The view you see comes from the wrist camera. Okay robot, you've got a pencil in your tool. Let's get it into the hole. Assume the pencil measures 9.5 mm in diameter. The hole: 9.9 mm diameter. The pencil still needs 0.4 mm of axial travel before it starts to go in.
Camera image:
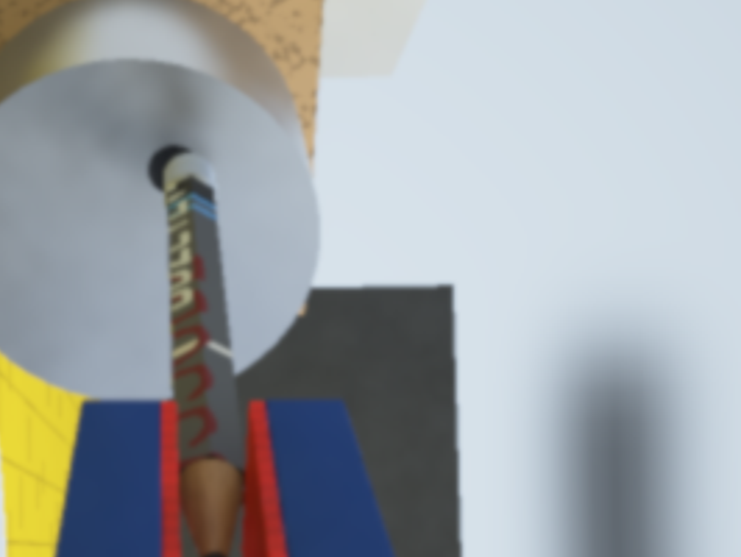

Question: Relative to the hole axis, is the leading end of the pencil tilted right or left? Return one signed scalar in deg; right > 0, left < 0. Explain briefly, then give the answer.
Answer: Leading end at (188, 176)
50 mm back along its center line: (196, 292)
If it were straight, that would be at (195, 314)
The difference has a component of 2.1 px right
At about 6.44 px/mm, that's 2.1 / 6.44 = 0.3 mm
Its back end leans asin(0.3 / 50) = 0° that way
Answer: 0
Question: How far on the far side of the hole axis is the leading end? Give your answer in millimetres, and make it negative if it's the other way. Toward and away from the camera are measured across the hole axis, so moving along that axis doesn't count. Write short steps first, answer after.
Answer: Leading end at (188, 176), hole at (173, 170)
Gap along the axis ≈ 0.4 mm
Pushed straight in, it lands at (188, 175)
Its miss has a component of 5.6 px to the far side
Scale that way ≈ 4.97 px/mm
Offset = 5.6 / 4.97 = 1.1 mm
Answer: 1.1
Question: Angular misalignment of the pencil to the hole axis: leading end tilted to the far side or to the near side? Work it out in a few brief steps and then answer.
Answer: If it were straight, the pencil would be seen about 25° from end-on
It's seen about 20° from end-on
Its back end leans 25 - 20 = 5° to the near side, so its leading end points to the far side
Answer: far side
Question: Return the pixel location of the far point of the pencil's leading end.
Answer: (189, 195)
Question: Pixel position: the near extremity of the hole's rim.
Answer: (172, 145)
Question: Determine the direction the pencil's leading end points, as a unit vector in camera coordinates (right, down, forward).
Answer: [0.00, -0.56, 0.83]
